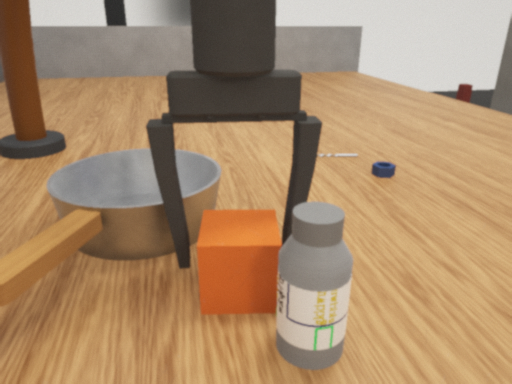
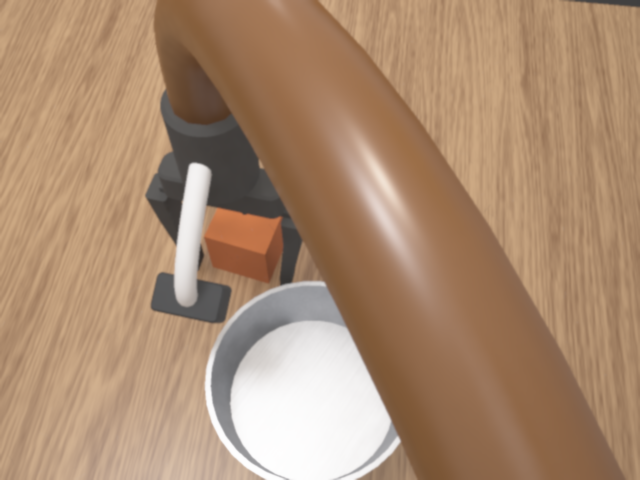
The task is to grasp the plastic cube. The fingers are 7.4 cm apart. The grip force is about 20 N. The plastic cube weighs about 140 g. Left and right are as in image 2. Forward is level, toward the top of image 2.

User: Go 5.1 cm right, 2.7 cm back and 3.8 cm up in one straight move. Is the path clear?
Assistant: No.
